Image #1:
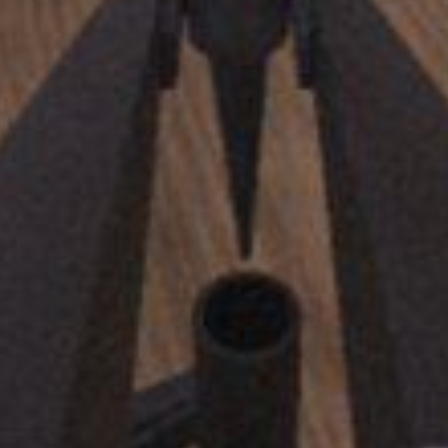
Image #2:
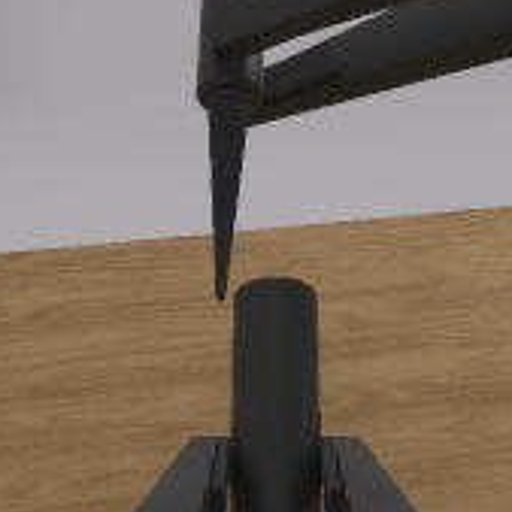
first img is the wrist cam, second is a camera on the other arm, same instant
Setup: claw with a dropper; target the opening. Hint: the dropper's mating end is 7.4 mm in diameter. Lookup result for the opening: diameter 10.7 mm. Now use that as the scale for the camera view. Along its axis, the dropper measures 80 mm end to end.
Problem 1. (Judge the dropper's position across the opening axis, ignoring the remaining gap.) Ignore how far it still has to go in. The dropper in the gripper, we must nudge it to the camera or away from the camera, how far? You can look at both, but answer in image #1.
To the camera, 9 mm.
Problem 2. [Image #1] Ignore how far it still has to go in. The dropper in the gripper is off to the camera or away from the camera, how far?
Away from the camera, 9 mm.
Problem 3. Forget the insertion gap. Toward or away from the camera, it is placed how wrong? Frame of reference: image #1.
Too far away from the camera
